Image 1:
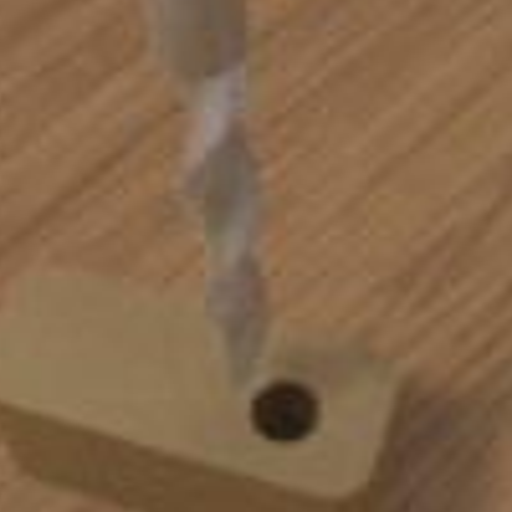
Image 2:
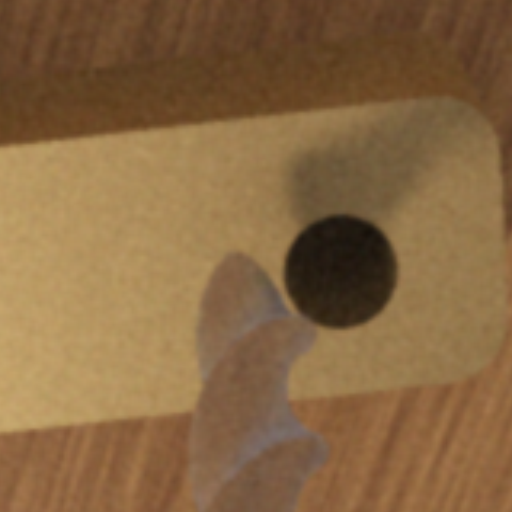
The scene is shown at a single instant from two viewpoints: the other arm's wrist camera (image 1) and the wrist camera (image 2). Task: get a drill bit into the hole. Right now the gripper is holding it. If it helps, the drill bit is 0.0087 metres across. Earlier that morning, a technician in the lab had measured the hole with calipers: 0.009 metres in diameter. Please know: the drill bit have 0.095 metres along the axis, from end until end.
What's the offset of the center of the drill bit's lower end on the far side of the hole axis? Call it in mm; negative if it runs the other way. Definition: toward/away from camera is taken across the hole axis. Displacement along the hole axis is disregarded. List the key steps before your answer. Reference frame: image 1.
Image 1: leading end at [235, 352], hole at [285, 411]
Image 2: leading end at [256, 303], hole at [340, 272]
Let g be the gap along the axis, d the offset away from image 1's camera, and s the offset to the right in image 1
s ≈ -5.6 mm
In image 1 it looks 7.5 mm out along the axis: 0.46 g + 0.89 d + 0.03 s = 7.5
In image 2 it looks 1.2 mm out along the axis: 0.29 g - 0.9 d - 0.32 s = 1.2
Solving: g = 9.5 mm, d = 3.7 mm
So: 3.7
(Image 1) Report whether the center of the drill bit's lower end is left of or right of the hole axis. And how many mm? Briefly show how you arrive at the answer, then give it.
Leading end at [235, 352], hole at [285, 411]
Gap along the axis ≈ 9.5 mm
Pushed straight in, it lands at [239, 389]
Its miss has a component of 43.5 px left
Scale that way ≈ 7.77 px/mm
Offset = 43.5 / 7.77 = 5.6 mm
So: Left, 5.6 mm
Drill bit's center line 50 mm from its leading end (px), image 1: [203, 70]
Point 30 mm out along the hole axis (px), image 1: [279, 282]
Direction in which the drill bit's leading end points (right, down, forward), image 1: [0.08, 0.50, 0.86]
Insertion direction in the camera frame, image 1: [0.08, 0.50, 0.86]
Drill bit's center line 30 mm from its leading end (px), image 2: [259, 456]
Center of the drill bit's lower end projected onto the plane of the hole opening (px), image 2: [255, 266]
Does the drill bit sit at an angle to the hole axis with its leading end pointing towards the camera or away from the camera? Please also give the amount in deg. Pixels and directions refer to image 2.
0°
